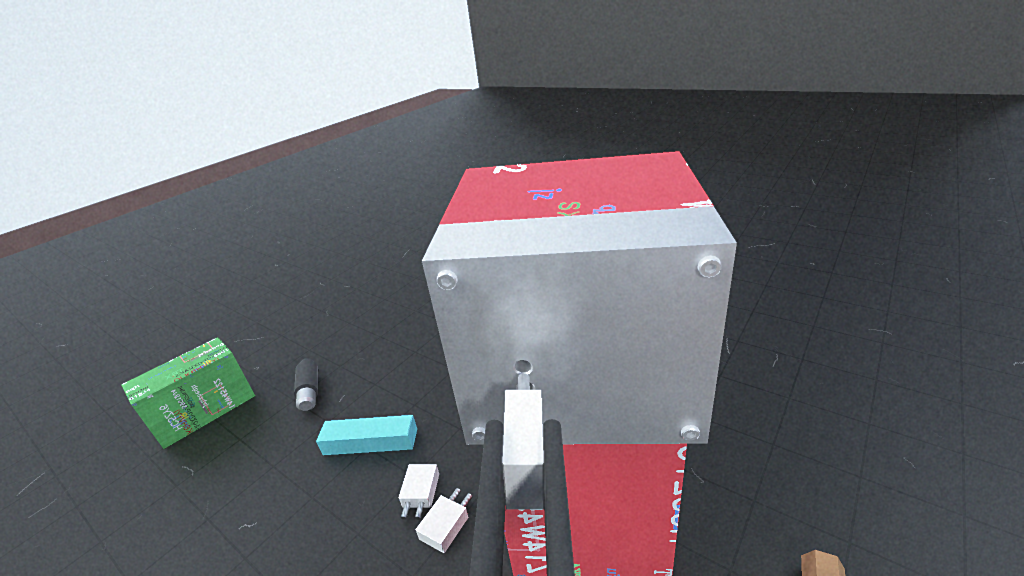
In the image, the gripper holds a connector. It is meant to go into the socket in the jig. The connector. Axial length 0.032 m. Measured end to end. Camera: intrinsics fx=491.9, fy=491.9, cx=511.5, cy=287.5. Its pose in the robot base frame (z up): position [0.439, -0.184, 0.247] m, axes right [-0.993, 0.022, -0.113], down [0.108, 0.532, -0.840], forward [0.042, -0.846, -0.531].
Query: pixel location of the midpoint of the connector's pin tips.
(524, 388)
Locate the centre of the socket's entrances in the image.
(524, 378)
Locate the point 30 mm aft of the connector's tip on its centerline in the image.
(524, 480)
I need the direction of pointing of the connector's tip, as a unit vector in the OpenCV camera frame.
[0.02, -0.54, 0.84]
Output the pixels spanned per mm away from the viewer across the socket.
2.6
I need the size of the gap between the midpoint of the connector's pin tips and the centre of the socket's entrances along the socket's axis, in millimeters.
2.3 mm
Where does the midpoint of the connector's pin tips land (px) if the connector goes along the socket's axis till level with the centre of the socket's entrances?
(524, 382)
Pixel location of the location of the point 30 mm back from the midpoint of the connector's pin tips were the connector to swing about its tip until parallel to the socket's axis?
(515, 480)
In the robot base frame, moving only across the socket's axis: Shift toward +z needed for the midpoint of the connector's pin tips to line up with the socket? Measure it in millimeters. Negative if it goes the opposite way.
+1.6
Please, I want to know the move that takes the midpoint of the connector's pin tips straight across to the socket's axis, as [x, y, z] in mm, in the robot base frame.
[0.0, 0.0, 1.6]
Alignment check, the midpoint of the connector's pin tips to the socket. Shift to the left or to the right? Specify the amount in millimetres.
left, 0.2 mm
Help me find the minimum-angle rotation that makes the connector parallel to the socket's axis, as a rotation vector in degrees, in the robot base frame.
[0, 0, -4]
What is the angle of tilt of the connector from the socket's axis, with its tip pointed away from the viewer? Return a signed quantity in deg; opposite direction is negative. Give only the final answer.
0
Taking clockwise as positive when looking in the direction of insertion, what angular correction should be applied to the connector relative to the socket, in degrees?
-4°
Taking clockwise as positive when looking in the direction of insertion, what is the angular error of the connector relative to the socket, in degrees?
4°
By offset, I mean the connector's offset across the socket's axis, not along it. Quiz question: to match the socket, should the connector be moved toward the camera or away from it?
Toward it
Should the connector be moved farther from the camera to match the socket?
No
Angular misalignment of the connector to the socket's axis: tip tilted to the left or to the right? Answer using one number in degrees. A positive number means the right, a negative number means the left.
-4
